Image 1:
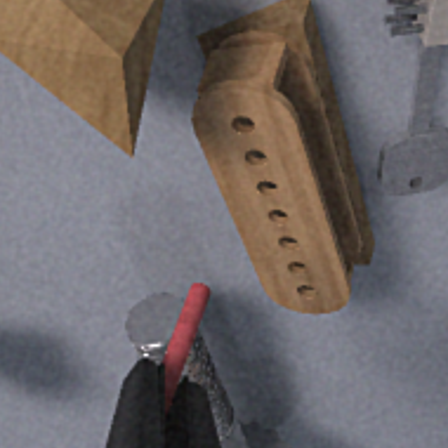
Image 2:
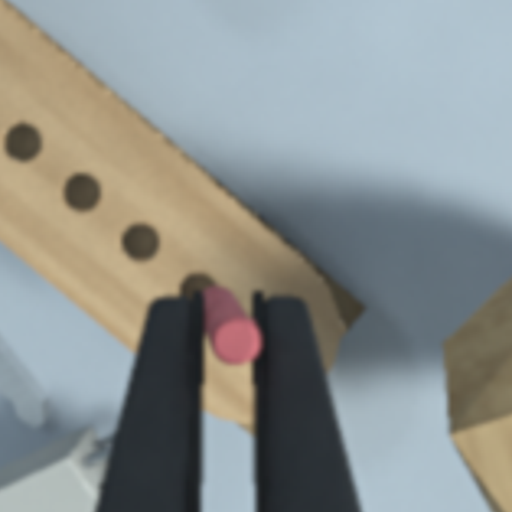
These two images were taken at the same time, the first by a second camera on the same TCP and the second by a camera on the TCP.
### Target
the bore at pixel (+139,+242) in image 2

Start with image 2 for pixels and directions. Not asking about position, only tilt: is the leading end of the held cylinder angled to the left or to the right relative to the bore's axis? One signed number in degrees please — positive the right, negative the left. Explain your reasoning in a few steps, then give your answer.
Leading end at (217, 305)
30 mm back along its center line: (228, 329)
If it were straight, that would be at (220, 336)
The difference has a component of 8.5 px to the right
At about 9.74 px/mm, that's 8.5 / 9.74 = 0.9 mm
Its back end leans asin(0.9 / 30) = 2° that way, so its leading end points to the left
Answer: -2
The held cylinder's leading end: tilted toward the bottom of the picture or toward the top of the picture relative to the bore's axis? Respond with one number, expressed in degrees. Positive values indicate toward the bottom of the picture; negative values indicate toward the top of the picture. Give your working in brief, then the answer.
Leading end at (217, 305)
30 mm back along its center line: (228, 329)
If it were straight, that would be at (220, 336)
The difference has a component of 7.7 px toward the top of the picture
At about 9.67 px/mm, that's 7.7 / 9.67 = 0.8 mm
Its back end leans asin(0.8 / 30) = 2° that way, so its leading end points toward the bottom of the picture
Answer: 2
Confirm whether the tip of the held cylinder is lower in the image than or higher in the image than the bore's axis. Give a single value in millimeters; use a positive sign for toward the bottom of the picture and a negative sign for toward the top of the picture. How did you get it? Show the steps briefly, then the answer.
Leading end at (217, 305), bore at (139, 242)
Gap along the axis ≈ 39.0 mm
Pushed straight in, it lands at (214, 275)
Its miss has a component of 33.5 px toward the bottom of the picture
Scale that way ≈ 7.14 px/mm
Offset = 33.5 / 7.14 = 4.7 mm
Answer: 4.7
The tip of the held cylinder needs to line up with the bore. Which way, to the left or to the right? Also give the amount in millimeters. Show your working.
Leading end at (217, 305), bore at (139, 242)
Gap along the axis ≈ 39.0 mm
Pushed straight in, it lands at (214, 275)
Its miss has a component of 74.3 px to the right
Scale that way ≈ 7.16 px/mm
Offset = 74.3 / 7.16 = 10.4 mm
Answer: Left, 10.4 mm
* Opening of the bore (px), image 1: (267, 188)
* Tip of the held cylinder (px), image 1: (201, 287)
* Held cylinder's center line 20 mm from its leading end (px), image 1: (173, 363)
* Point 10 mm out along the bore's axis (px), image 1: (258, 219)
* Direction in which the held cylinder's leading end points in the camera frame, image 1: [0.31, -0.84, 0.44]
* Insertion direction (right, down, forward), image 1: [0.28, -0.85, 0.45]
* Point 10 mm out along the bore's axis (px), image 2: (137, 247)
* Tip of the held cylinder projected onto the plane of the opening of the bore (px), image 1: (243, 158)
